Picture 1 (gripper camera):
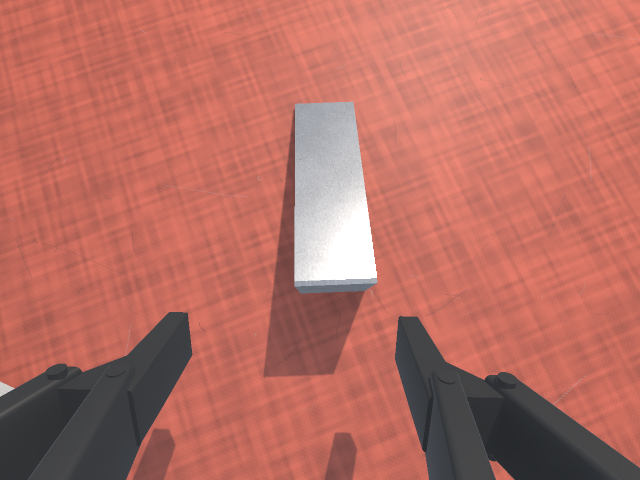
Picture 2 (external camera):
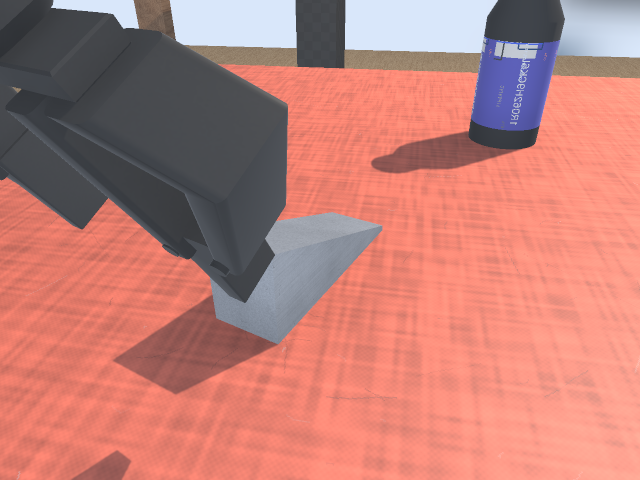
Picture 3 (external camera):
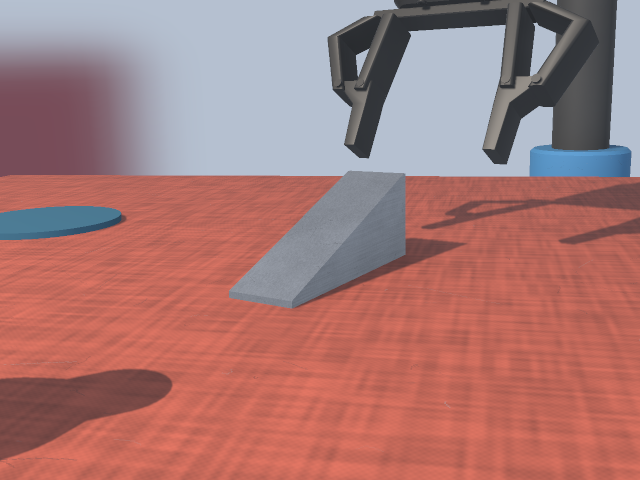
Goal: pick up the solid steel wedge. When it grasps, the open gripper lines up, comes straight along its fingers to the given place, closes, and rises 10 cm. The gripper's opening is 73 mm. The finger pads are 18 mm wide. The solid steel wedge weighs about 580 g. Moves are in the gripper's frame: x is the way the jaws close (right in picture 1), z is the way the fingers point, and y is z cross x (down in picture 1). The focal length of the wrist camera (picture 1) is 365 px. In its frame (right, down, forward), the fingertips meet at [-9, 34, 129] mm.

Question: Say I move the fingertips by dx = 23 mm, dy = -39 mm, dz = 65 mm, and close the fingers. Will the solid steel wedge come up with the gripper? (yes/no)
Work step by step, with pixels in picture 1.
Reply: Open fingertips: [275, 192] and [425, 195]
Their height above the table: 13 mm
Way in: clear.
The fingers overlap it by 29 mm from their tips.
Width at the pads: 32 mm
Once gripped, the pads press on it head-on.
Weight: about 580 g
Center of mass: [330, 213]
The pads can hold that.
Answer: yes
